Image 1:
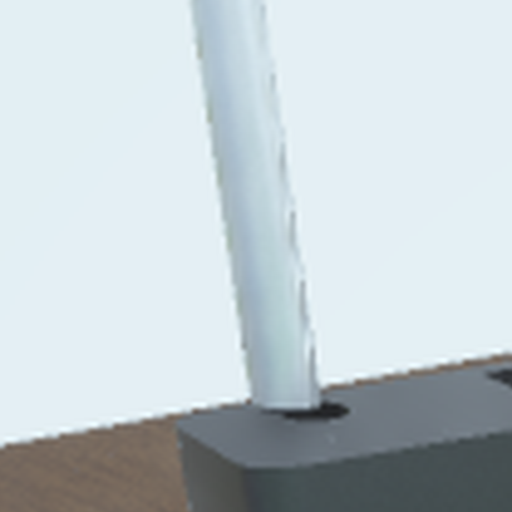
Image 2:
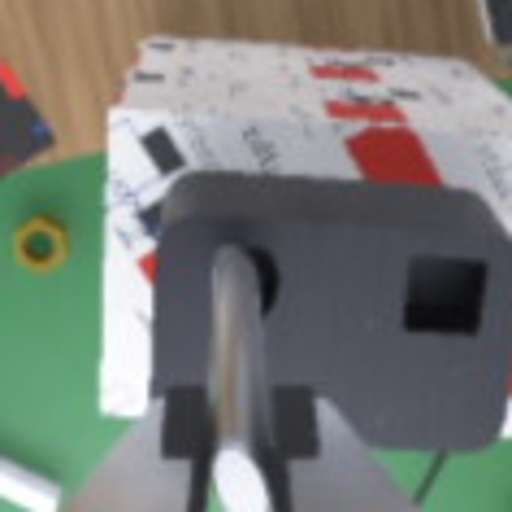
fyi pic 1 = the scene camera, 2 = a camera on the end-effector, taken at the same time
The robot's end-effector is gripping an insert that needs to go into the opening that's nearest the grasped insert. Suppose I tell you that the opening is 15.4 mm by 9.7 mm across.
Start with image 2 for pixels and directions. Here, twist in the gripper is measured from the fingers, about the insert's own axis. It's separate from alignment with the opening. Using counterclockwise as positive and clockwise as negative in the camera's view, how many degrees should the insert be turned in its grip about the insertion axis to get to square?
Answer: -20°
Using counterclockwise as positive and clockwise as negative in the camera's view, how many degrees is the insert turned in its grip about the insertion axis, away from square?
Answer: +20°
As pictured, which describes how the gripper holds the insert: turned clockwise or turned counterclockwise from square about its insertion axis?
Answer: It's held turned counterclockwise from square.
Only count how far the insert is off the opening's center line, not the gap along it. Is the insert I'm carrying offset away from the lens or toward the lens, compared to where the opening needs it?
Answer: It's offset toward the lens.
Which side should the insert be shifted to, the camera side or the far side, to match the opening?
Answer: The far side, 2 mm.
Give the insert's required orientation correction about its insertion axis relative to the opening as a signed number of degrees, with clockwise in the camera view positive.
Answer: 24°
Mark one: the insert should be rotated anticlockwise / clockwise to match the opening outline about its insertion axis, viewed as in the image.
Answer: clockwise
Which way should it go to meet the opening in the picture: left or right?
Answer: Right
